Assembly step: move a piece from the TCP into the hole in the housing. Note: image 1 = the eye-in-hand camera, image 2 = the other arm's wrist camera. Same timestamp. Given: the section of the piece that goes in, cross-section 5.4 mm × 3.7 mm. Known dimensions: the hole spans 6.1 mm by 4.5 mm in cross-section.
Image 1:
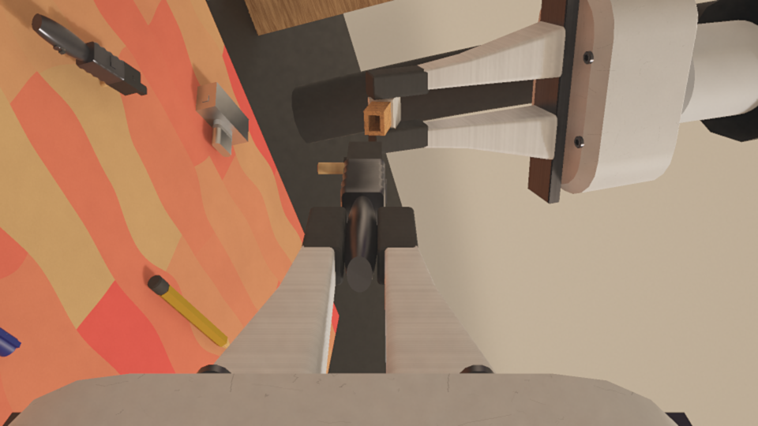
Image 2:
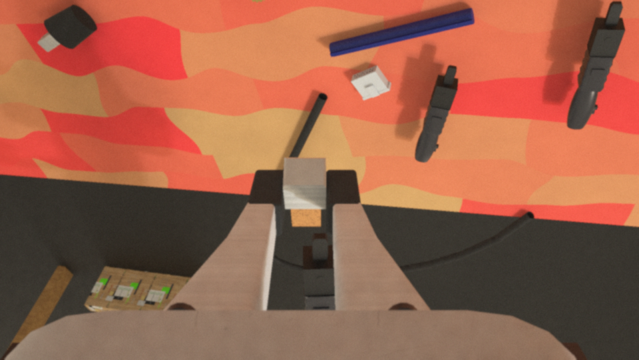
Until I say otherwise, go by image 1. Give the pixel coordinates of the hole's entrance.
[374, 123]
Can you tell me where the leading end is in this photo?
[366, 147]
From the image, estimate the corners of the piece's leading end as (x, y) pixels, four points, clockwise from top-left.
[362, 142], [369, 142], [369, 152], [362, 152]
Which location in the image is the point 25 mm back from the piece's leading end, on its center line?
[364, 174]
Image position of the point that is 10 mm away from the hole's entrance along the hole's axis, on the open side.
[368, 131]
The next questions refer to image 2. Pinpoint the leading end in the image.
[319, 236]
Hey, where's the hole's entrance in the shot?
[306, 216]
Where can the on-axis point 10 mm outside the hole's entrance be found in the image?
[307, 230]
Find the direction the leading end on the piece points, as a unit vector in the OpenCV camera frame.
[-0.01, -0.72, -0.70]
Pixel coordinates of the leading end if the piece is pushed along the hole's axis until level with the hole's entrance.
[319, 216]
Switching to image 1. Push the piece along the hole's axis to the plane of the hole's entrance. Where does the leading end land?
[374, 134]
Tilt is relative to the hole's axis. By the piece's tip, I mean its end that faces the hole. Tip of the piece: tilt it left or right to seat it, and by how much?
Right by 12°
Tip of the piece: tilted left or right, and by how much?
Left by 12°
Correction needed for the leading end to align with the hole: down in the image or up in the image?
Up
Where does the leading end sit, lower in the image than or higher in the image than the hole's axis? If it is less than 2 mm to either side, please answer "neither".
Lower
